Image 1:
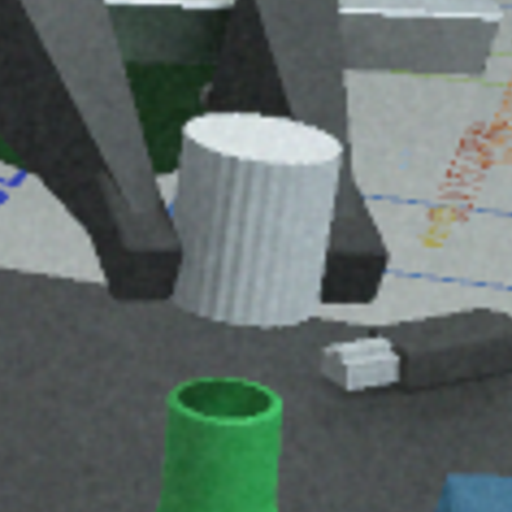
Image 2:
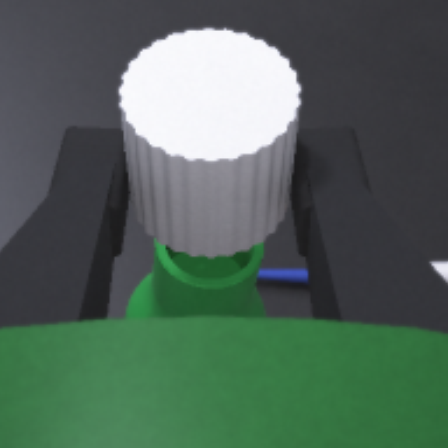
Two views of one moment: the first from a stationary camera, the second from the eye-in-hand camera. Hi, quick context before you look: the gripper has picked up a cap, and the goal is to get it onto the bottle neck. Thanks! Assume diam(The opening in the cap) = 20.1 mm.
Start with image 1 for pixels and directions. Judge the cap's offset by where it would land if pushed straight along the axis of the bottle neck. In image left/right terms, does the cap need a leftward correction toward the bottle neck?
Yes
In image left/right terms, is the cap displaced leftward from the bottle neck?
No
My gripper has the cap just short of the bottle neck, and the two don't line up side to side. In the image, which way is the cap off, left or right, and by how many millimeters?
Right, 1.2 mm
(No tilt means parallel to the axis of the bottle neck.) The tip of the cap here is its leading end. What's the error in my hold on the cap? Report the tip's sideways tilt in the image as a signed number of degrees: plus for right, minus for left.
-4.2°
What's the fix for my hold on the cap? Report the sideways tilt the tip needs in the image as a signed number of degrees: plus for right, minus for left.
4.2°
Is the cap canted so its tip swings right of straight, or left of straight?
Left
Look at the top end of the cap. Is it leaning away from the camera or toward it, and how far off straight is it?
Away from the camera, 2.1 degrees
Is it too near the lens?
No
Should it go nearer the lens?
Yes
